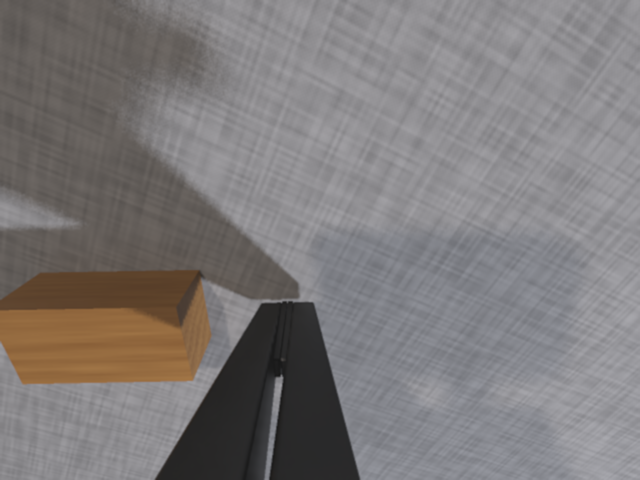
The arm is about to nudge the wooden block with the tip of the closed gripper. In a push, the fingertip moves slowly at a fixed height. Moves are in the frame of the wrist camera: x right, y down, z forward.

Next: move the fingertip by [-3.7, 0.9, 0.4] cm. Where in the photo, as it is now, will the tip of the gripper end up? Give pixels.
[176, 333]

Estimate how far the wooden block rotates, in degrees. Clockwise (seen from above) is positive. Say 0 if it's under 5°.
10
